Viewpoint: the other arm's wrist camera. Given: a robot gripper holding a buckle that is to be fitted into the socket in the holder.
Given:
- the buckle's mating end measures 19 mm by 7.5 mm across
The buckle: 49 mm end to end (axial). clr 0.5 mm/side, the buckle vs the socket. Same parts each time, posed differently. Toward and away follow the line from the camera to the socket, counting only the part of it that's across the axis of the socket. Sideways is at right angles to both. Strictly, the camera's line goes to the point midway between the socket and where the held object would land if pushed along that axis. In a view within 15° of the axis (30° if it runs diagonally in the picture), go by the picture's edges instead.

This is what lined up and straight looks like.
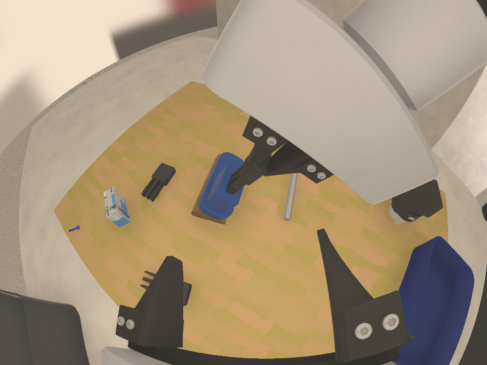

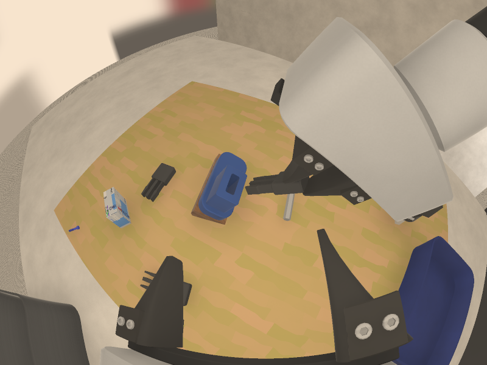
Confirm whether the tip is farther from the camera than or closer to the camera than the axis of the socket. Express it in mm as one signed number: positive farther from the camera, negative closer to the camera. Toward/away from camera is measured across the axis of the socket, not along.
+7
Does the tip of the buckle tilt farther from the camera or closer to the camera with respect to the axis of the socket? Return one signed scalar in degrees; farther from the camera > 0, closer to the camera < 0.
-13
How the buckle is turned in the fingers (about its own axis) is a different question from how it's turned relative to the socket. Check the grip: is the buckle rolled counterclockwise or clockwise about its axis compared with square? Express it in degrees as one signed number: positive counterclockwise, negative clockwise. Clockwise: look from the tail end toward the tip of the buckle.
-26
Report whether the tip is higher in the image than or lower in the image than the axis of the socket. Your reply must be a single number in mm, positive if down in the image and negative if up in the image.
+11
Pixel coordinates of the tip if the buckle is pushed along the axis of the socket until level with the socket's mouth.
[245, 189]

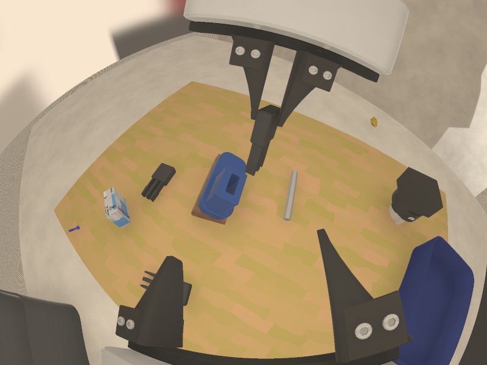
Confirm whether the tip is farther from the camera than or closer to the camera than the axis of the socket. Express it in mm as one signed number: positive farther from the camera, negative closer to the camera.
+4
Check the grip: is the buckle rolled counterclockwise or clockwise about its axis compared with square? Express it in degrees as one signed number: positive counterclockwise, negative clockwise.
-19
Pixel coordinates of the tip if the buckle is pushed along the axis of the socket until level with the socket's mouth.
[236, 183]
